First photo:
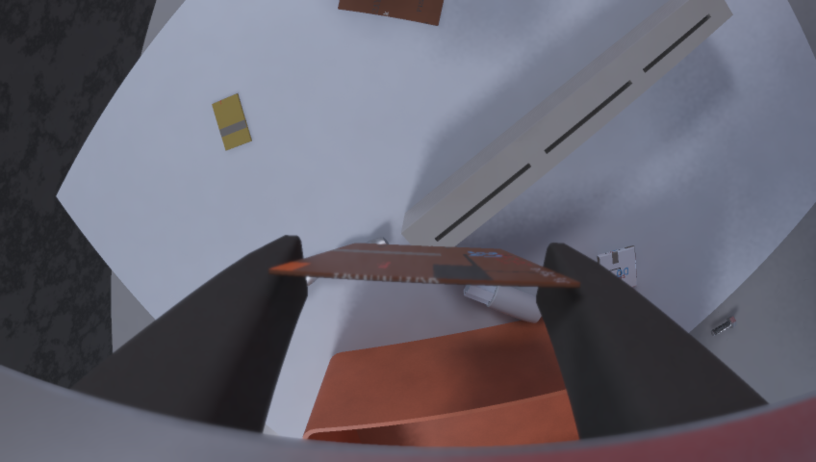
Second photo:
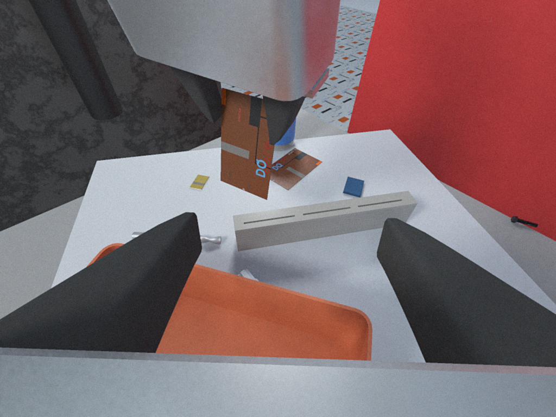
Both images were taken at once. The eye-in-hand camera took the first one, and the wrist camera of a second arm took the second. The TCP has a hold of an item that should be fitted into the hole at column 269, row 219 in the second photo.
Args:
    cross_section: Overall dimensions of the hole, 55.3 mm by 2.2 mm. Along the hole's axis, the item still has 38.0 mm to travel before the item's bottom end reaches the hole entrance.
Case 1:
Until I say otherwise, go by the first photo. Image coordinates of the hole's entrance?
(482, 202)
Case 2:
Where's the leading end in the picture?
(427, 247)
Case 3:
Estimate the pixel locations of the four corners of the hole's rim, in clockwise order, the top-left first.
(434, 238), (528, 163), (531, 166), (437, 241)
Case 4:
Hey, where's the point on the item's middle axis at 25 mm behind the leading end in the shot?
(427, 252)
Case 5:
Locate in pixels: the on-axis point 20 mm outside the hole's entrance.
(489, 213)
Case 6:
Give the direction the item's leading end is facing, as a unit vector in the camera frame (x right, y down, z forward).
[0.06, -0.03, 1.00]
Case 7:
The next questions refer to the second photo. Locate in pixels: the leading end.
(243, 190)
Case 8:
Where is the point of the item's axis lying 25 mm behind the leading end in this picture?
(244, 166)
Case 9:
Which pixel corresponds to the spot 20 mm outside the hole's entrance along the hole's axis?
(269, 206)
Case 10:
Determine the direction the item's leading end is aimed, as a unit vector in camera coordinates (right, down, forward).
[-0.14, 0.82, 0.56]
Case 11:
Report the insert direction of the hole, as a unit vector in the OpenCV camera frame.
[-0.03, 0.67, 0.74]
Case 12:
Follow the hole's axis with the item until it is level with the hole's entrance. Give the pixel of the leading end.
(245, 215)
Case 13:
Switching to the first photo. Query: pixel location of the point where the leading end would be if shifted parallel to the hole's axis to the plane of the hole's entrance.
(427, 220)
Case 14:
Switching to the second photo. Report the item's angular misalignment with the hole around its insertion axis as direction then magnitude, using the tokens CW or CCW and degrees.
CW 42
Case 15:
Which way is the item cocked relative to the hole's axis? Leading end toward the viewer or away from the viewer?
Toward
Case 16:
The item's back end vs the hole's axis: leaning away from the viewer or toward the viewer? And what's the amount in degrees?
13° away
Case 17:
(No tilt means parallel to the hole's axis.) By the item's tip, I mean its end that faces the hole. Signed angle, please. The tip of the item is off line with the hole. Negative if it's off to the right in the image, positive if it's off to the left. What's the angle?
7°
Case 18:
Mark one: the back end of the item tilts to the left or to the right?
right
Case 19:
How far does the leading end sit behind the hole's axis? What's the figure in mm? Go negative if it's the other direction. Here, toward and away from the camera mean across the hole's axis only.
7
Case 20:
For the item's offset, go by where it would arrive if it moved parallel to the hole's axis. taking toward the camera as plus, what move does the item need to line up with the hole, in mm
+7 mm
